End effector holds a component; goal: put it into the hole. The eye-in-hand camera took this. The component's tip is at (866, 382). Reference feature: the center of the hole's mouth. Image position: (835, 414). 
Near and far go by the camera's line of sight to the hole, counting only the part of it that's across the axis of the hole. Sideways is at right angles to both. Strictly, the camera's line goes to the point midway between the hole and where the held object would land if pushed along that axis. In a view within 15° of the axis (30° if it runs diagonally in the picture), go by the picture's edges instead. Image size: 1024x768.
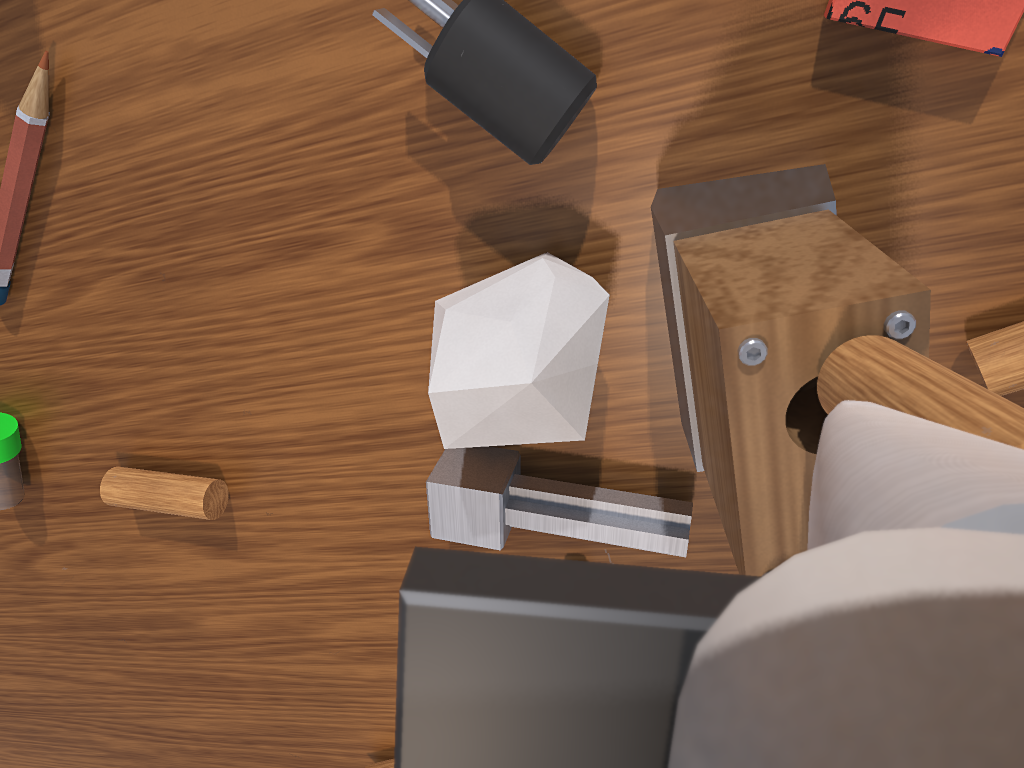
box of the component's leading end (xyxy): [817, 335, 916, 427]
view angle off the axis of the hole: 36°
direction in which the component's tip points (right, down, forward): [0.05, -0.28, 0.96]
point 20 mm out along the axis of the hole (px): (875, 472)
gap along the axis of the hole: 3.6 mm
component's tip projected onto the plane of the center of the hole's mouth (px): (859, 373)
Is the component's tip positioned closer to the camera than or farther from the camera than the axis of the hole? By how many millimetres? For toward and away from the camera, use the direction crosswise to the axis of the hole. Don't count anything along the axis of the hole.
closer, 4.9 mm
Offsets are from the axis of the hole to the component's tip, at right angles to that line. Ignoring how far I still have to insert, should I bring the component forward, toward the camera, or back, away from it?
I should bring it back.
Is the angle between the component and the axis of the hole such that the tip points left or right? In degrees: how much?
left, 7°
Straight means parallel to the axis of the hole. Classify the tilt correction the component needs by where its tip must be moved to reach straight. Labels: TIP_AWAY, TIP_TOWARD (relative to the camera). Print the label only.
TIP_TOWARD
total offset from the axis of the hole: 9.2 mm
